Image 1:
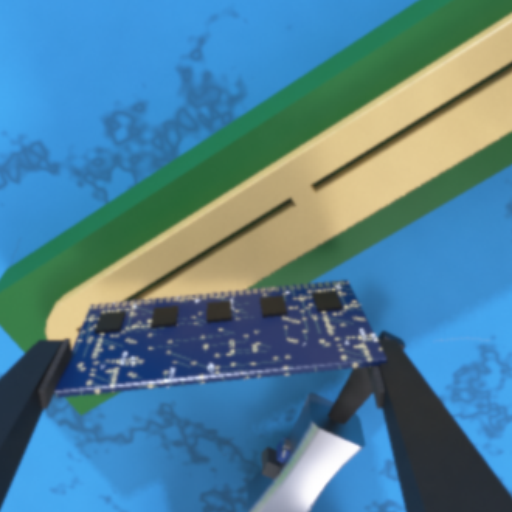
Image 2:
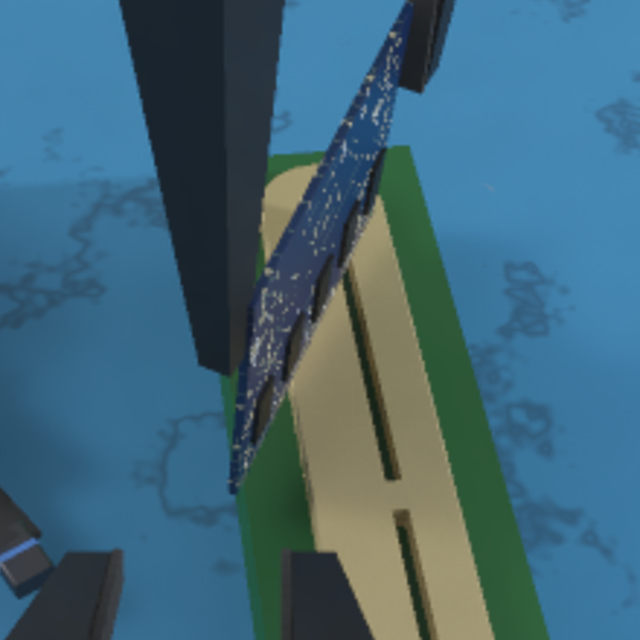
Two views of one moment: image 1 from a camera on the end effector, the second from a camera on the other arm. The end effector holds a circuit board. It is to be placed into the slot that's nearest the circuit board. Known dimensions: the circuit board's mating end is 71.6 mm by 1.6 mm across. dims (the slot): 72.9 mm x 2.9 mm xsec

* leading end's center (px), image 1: (220, 294)
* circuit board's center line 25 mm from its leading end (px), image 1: (220, 329)
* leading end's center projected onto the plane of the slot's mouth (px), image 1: (220, 290)
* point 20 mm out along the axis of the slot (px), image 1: (175, 301)
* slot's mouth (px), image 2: (359, 326)
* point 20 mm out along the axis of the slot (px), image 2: (366, 249)

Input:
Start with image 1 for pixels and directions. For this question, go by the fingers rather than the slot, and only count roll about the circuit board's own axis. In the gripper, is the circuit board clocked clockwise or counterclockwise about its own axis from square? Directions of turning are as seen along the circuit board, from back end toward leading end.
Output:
counterclockwise

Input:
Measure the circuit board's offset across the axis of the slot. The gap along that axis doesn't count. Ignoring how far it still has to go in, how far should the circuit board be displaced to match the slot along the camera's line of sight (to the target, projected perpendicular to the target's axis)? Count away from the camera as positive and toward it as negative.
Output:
-4.6 mm

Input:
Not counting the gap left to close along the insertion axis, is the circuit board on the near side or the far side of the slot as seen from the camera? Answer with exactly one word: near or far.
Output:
far

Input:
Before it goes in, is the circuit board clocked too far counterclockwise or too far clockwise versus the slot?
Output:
clockwise
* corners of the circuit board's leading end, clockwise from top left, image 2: (363, 215), (370, 218), (239, 490), (230, 486)
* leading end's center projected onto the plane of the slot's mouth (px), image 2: (305, 352)
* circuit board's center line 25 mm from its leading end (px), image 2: (319, 253)
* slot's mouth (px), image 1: (182, 269)

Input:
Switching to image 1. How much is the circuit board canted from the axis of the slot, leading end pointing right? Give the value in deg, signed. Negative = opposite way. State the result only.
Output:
-2

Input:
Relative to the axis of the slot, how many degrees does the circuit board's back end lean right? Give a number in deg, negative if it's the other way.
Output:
+2
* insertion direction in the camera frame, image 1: [-0.01, -0.42, 0.91]
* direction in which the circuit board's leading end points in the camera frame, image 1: [-0.06, -0.33, 0.94]

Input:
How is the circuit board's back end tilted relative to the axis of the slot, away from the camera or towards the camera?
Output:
towards

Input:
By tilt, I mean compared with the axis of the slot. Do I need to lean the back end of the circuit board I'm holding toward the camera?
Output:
No.
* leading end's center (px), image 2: (305, 342)
